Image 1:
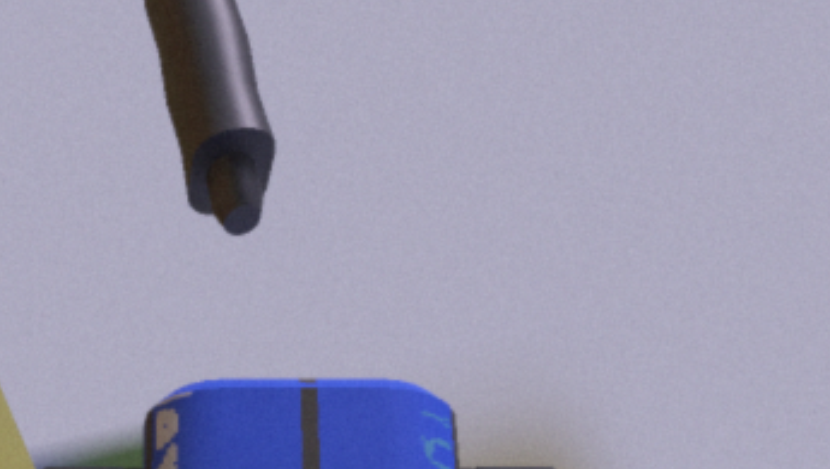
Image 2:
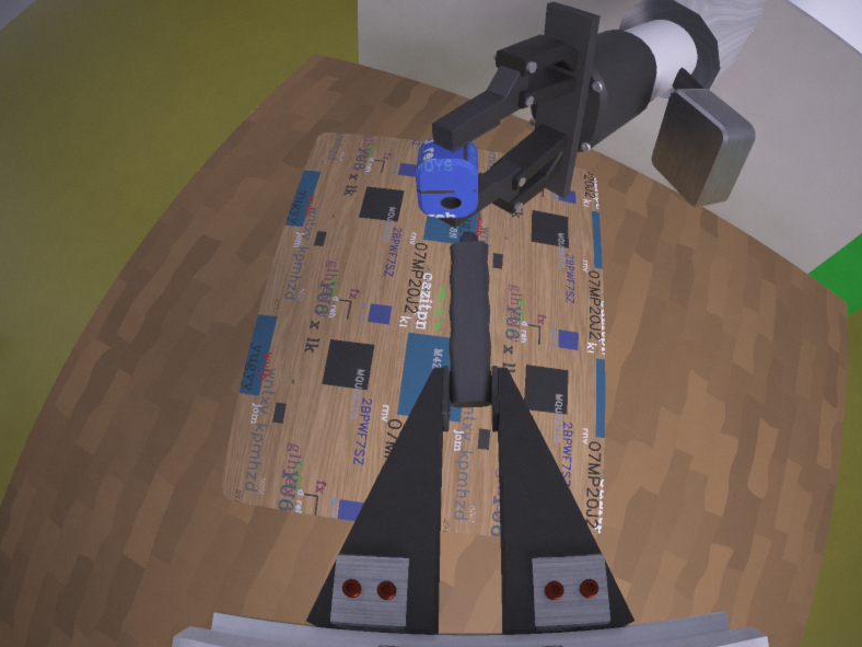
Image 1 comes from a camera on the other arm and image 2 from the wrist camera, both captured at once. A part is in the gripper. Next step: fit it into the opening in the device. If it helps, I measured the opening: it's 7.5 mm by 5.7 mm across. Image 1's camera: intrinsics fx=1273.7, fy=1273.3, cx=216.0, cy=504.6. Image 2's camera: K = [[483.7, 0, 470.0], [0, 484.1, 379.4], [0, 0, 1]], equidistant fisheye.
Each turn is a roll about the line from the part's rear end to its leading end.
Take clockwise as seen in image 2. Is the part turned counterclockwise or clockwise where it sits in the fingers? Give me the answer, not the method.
Counterclockwise

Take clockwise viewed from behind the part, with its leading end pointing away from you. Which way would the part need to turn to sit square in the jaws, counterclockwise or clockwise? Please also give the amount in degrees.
5.9 degrees clockwise

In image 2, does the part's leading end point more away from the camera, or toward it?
Away
